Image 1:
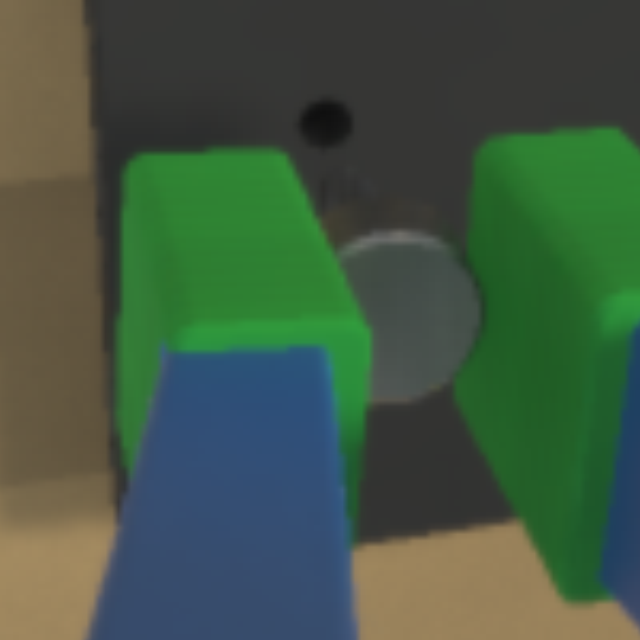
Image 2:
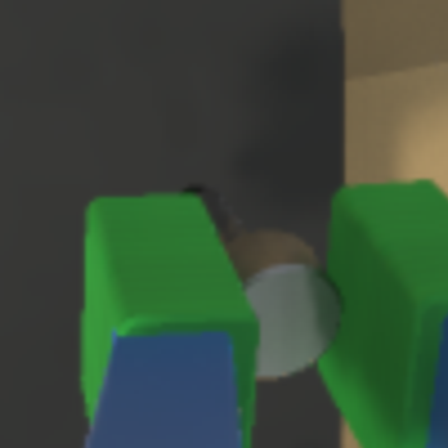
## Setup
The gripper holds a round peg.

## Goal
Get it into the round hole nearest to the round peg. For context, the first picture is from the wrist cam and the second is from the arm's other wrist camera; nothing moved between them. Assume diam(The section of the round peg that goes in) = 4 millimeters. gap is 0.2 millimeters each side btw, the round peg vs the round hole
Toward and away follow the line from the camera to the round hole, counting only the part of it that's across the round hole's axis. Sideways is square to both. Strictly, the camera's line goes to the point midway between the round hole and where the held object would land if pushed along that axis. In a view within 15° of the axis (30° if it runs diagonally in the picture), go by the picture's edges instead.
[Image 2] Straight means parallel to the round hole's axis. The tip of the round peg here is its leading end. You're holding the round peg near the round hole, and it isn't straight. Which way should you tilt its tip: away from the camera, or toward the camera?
away

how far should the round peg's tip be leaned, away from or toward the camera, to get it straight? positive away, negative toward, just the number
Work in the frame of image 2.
+5°

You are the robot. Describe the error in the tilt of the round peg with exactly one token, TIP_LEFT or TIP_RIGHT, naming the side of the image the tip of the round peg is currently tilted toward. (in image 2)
TIP_LEFT

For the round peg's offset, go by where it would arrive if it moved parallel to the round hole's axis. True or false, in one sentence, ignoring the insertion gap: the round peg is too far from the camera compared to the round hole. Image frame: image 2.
False, it is not too far from the camera.

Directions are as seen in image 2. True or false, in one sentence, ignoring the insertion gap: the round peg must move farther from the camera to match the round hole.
True, it must move farther from the camera.

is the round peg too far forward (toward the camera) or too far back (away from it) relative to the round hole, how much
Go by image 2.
too far forward, 2.5 mm
